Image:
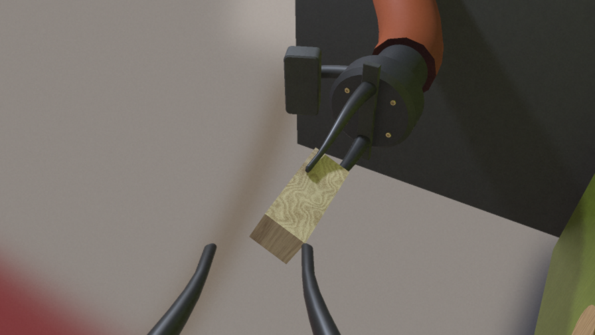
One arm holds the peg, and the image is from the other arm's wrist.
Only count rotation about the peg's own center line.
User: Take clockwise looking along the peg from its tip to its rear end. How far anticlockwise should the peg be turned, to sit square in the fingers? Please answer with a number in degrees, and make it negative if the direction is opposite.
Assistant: 26
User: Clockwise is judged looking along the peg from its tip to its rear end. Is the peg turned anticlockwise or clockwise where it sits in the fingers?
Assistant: Clockwise
